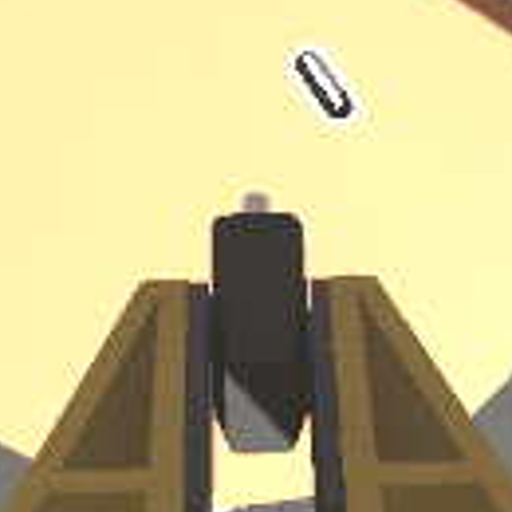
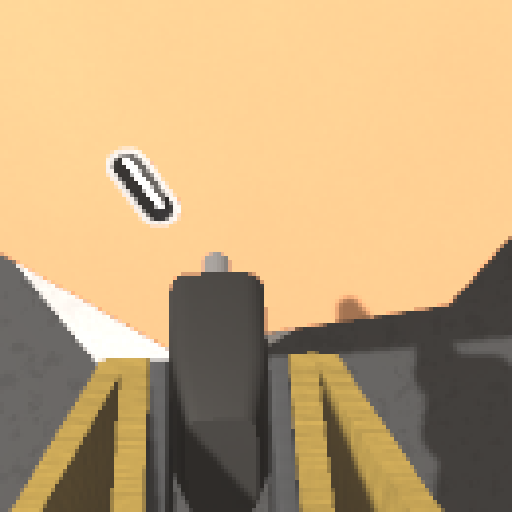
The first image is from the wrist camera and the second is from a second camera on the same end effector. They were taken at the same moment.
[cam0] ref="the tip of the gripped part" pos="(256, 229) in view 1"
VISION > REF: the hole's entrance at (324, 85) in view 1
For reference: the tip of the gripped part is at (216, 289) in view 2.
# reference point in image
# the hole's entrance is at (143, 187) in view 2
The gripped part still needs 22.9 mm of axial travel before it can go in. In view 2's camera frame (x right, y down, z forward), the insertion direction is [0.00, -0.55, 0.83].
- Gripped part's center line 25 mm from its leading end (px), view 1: (261, 397)
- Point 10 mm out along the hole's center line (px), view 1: (328, 136)
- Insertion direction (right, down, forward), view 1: [0.00, -0.55, 0.83]
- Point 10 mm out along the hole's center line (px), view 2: (142, 238)
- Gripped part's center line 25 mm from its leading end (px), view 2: (221, 456)
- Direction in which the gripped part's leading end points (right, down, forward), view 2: [0.00, -0.55, 0.83]
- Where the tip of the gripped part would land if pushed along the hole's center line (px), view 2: (213, 167)
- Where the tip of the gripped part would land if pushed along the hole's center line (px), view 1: (253, 105)
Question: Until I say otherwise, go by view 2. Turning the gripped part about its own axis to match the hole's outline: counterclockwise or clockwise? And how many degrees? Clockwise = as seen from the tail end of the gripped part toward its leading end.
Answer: Counterclockwise, 31.0°
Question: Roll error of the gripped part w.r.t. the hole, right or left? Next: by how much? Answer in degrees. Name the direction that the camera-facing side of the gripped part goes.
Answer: Right, 31.0°
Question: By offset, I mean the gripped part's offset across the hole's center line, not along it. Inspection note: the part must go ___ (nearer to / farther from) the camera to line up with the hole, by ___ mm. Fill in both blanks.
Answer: Farther from, 2 mm
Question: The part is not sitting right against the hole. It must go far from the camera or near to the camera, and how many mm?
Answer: Far from the camera, by 2 mm.
